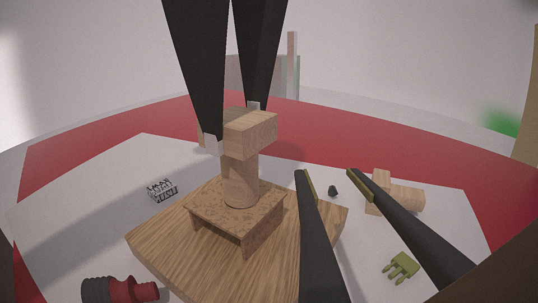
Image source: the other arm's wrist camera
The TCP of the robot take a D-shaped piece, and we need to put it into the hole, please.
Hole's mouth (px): [241, 198]
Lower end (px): [241, 196]
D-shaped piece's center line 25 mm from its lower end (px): [239, 172]
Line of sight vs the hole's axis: 53°
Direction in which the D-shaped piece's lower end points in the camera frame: [-0.01, 0.90, 0.44]
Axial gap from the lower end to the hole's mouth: 1.5 mm
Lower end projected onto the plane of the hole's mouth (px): [241, 198]
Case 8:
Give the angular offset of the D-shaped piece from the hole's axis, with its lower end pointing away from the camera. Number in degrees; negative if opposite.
1
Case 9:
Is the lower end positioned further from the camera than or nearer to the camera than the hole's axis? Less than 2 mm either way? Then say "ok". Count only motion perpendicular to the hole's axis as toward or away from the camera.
ok
